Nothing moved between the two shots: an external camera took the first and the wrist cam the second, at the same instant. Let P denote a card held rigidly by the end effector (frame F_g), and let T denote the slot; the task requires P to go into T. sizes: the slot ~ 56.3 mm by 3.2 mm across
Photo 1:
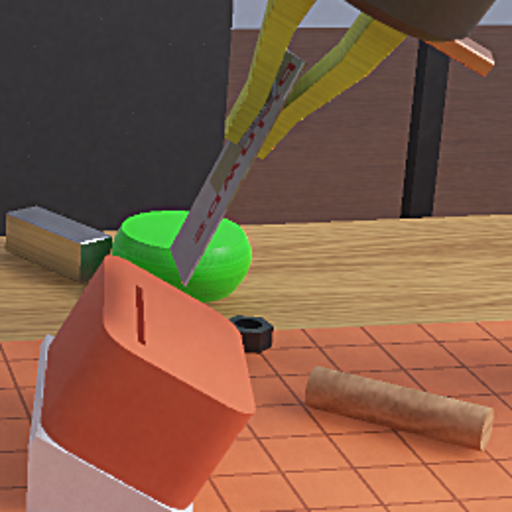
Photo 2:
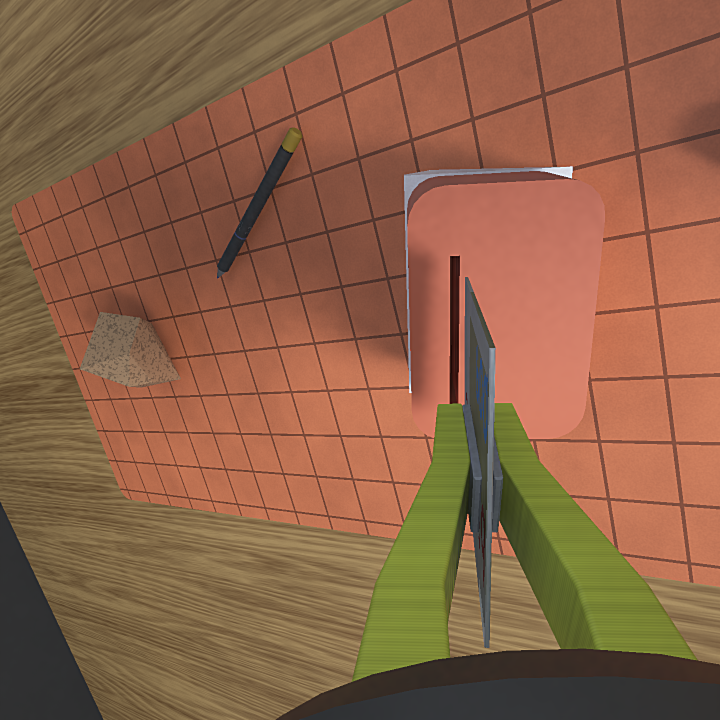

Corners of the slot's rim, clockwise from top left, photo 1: (135, 284), (142, 288), (145, 346), (137, 341)
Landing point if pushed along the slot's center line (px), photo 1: (144, 317)

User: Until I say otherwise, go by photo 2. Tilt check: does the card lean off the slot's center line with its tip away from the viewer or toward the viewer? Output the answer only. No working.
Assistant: Away

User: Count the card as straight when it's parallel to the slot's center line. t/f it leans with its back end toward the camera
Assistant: true
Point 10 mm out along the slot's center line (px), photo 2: (456, 347)
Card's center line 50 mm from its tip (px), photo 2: (475, 425)

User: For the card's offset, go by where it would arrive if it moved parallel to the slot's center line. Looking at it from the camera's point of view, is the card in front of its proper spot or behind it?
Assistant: behind

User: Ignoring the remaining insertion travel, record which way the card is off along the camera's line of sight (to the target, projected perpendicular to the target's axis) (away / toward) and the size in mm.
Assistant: Away, 1 mm
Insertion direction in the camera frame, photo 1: [-0.49, 0.82, 0.29]

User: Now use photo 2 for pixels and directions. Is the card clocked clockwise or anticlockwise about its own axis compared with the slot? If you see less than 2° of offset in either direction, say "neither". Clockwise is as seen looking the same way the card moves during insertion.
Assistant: neither

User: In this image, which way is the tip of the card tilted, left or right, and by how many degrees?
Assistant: Right, 2 degrees

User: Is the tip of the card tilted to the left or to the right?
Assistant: The tip is tilted to the right.

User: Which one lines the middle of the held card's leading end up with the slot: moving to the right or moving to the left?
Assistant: Left

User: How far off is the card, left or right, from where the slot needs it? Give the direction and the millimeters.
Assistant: 1 mm right
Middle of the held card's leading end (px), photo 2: (465, 364)
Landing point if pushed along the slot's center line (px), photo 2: (459, 339)
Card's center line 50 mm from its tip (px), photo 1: (243, 144)
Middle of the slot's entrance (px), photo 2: (454, 337)

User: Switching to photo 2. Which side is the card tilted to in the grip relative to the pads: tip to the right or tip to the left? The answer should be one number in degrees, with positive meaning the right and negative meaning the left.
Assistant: 3
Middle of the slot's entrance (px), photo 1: (140, 313)
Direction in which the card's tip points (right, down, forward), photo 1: [-0.45, 0.87, 0.19]
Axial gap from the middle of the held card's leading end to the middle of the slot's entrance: 23 mm
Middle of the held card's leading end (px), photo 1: (177, 266)

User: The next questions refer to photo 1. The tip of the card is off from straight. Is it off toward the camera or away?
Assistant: toward
